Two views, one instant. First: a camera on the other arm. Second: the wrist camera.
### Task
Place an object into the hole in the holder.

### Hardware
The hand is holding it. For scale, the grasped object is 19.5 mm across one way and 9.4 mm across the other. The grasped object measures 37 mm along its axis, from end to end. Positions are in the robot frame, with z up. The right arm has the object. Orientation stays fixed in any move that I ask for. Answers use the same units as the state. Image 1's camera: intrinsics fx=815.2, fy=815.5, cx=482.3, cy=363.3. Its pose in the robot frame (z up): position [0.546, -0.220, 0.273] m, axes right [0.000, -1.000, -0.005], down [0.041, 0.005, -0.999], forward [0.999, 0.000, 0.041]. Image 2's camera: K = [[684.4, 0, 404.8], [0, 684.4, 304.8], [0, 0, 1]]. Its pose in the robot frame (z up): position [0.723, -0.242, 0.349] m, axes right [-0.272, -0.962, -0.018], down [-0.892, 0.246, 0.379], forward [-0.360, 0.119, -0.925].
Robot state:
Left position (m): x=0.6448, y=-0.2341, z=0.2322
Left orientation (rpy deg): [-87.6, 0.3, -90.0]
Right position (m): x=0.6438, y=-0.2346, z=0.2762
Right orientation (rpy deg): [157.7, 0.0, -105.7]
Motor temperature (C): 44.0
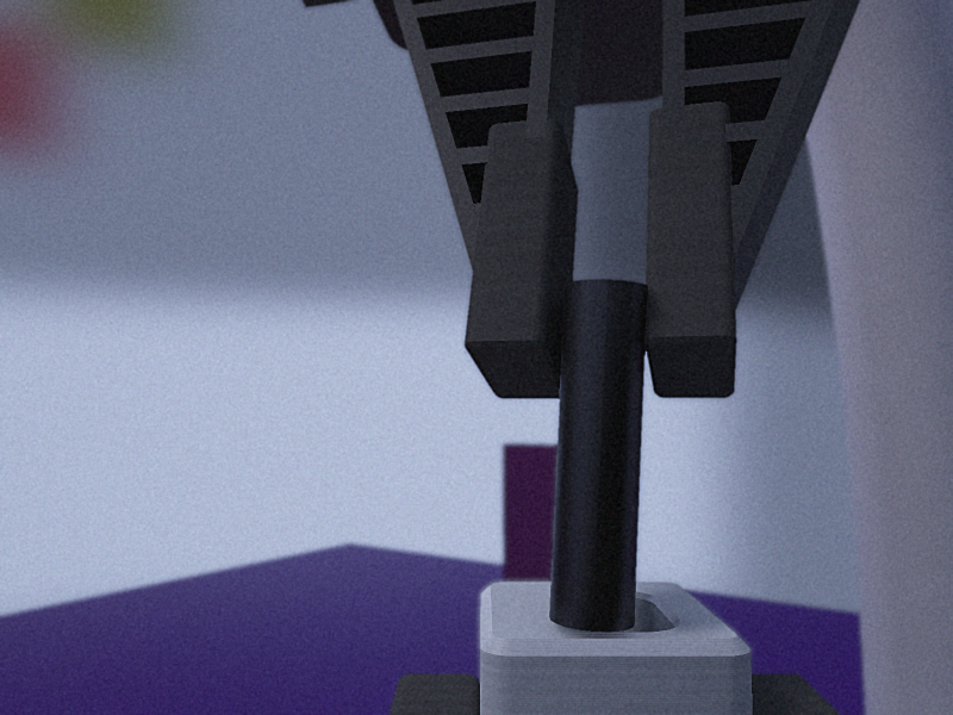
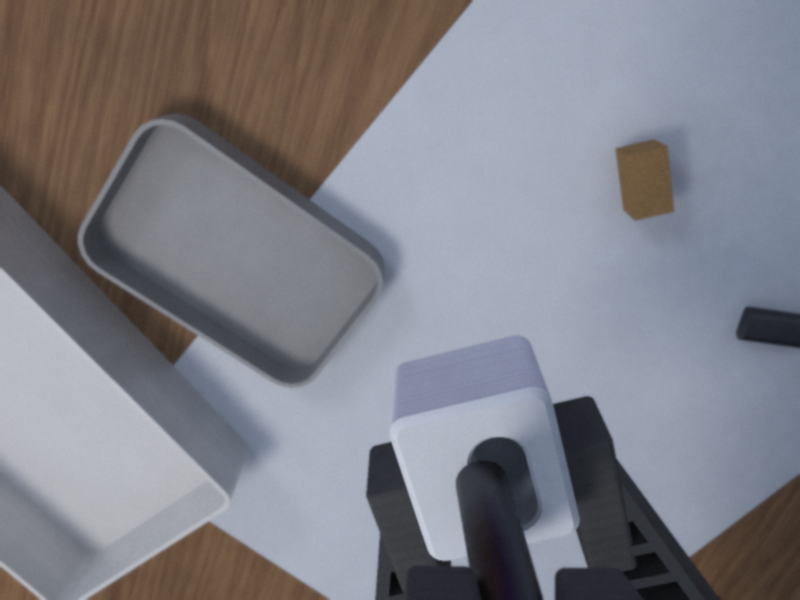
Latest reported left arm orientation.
[-87.6, 0.3, -90.0]

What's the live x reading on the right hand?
0.6438 m

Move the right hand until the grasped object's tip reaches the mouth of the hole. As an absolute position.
x=0.6467, y=-0.2389, z=0.2755

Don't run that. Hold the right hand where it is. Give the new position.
x=0.6438, y=-0.2346, z=0.2762
